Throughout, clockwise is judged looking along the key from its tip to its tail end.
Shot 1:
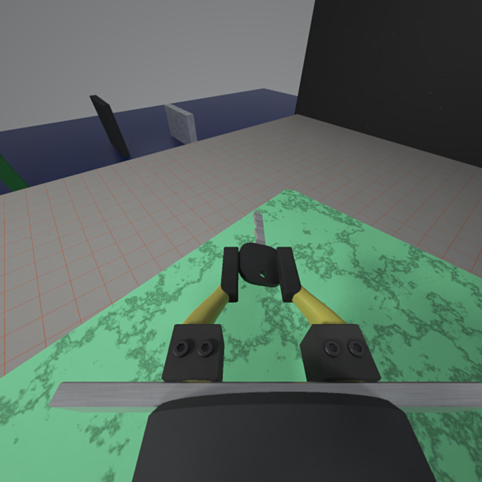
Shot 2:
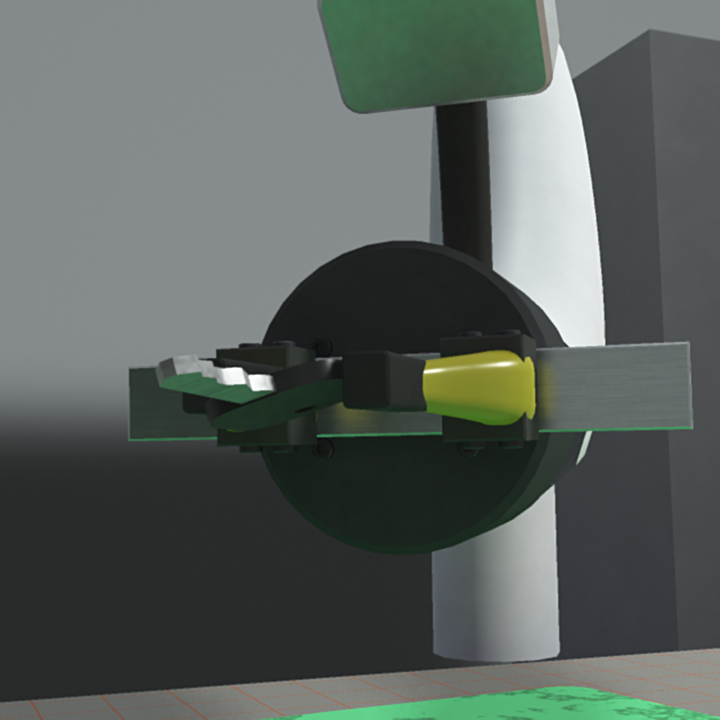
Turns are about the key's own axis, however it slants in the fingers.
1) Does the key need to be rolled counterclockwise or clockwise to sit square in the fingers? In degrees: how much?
17° clockwise
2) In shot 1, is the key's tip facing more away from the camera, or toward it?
away
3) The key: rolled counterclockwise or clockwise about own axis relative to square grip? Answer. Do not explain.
counterclockwise
